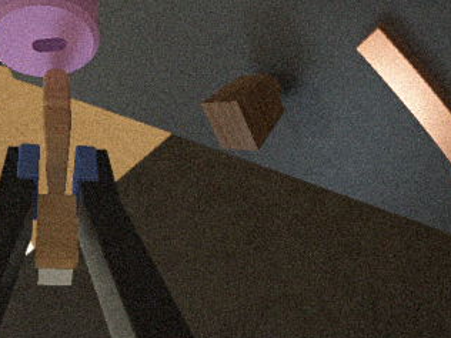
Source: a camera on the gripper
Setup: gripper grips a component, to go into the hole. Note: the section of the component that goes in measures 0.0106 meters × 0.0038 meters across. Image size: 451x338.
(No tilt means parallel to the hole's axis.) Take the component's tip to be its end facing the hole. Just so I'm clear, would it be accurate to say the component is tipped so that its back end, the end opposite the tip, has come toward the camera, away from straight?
Yes
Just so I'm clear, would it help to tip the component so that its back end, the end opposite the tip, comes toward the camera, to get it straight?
No
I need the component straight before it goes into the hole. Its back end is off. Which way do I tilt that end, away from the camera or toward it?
Away from the camera.
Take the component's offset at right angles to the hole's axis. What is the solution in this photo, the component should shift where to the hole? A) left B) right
A
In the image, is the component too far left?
No
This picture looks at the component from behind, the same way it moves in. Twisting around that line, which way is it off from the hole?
Clockwise.
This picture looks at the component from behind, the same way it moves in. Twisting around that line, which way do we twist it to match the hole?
Counterclockwise.
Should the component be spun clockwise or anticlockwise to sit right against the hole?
anticlockwise
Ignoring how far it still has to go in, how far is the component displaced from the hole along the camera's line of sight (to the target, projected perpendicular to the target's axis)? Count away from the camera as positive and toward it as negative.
+15 mm
